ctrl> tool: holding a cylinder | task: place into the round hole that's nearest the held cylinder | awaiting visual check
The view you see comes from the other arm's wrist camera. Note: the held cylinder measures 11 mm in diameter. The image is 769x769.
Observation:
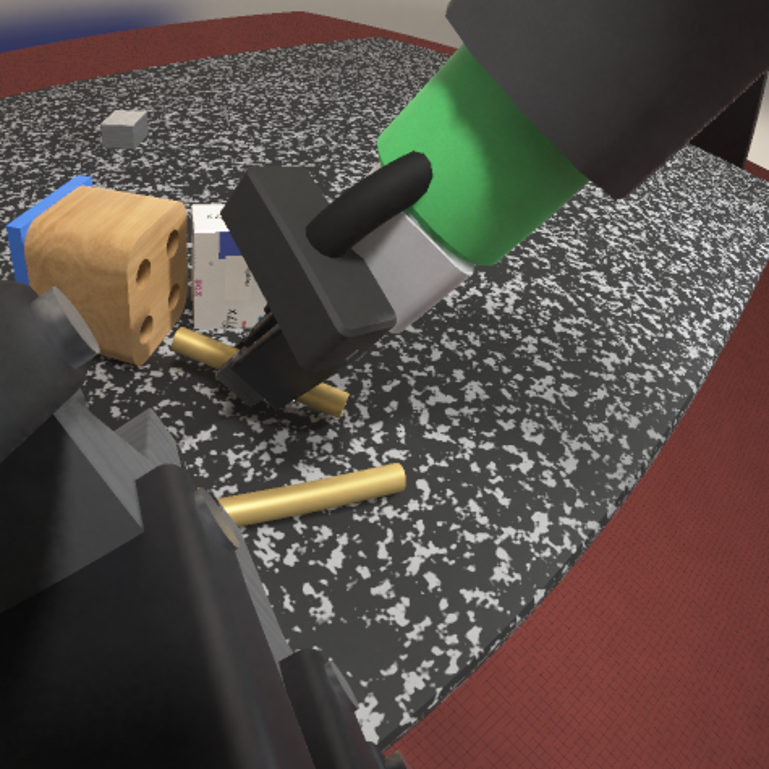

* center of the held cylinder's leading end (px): [177, 338]
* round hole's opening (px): [146, 329]
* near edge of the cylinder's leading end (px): [173, 337]
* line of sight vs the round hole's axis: 67°
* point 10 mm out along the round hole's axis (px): [167, 335]
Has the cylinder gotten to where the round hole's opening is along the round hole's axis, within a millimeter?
no
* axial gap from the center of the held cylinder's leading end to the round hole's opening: 15.1 mm
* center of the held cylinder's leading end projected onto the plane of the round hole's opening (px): [146, 330]
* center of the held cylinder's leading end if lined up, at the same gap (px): [177, 338]
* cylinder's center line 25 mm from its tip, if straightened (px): [231, 353]
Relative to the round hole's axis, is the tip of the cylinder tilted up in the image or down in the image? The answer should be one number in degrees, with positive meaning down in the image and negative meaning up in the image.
-7
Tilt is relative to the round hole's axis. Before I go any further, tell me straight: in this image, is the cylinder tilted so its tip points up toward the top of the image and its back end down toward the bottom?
Yes
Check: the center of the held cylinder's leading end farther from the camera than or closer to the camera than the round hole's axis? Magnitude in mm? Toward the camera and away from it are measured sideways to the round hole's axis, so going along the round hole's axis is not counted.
0.2 mm closer
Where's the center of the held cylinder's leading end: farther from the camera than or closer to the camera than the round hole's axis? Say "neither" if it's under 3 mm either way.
neither
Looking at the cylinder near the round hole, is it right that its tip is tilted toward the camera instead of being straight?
Yes
